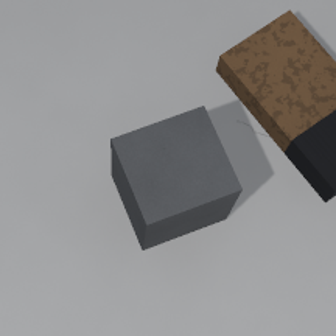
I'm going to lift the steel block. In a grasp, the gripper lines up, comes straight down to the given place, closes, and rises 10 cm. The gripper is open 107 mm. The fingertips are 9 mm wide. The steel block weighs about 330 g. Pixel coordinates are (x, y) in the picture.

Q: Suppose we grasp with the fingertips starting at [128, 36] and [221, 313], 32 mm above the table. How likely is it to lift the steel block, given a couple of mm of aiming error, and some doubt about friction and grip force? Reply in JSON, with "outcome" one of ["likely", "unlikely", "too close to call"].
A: {"outcome": "likely"}
